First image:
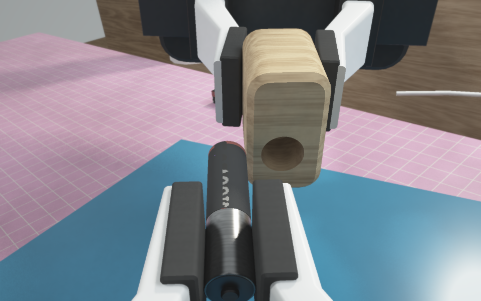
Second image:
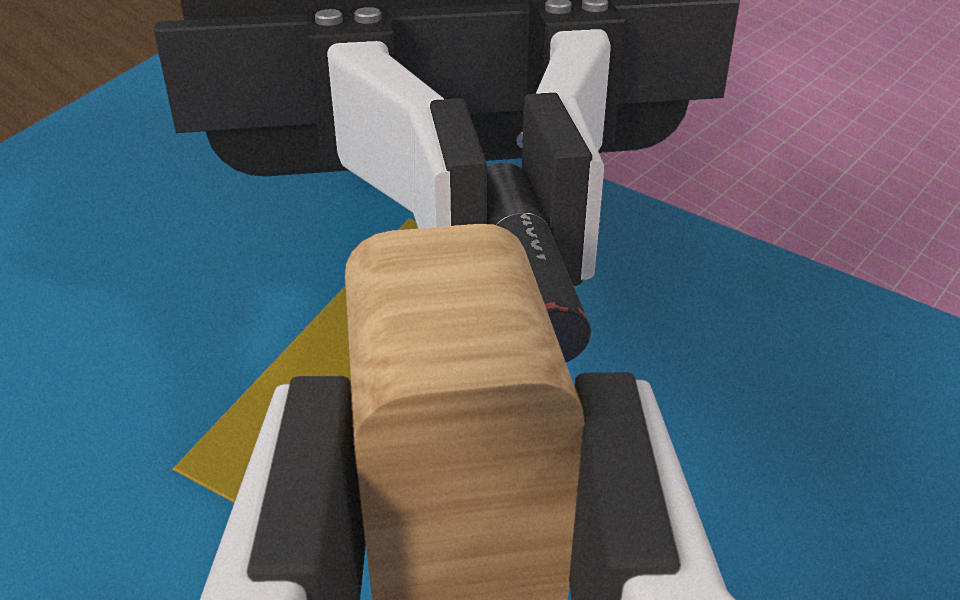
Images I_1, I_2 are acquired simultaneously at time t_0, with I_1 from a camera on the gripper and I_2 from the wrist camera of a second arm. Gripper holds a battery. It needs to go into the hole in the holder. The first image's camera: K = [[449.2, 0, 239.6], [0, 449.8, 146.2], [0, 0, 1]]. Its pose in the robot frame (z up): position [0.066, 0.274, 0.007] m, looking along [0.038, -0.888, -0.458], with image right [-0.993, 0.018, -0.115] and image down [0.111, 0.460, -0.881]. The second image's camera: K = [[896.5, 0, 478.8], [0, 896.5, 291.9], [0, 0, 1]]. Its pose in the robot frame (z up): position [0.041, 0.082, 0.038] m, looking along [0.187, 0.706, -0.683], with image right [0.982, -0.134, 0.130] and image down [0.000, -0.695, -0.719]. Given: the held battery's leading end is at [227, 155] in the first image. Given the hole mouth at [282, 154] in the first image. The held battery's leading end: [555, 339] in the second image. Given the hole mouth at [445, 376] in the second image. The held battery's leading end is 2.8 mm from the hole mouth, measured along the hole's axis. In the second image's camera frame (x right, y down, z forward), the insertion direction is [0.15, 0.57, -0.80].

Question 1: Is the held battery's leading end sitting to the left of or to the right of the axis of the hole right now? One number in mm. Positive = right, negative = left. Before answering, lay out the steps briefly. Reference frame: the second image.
Tip at [555, 339], hole at [445, 376]
Gap along the axis ≈ 2.8 mm
Pushed straight in, it lands at [559, 352]
Its miss has a component of 116.4 px right
Scale that way ≈ 7.31 px/mm
Offset = 116.4 / 7.31 = 15.9 mm
=> 15.9
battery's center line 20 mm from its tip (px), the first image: [228, 206]
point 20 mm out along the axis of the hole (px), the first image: [291, 203]
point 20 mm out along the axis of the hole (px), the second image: [429, 292]
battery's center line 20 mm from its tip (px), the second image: [527, 261]
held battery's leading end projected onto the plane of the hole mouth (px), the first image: [227, 149]
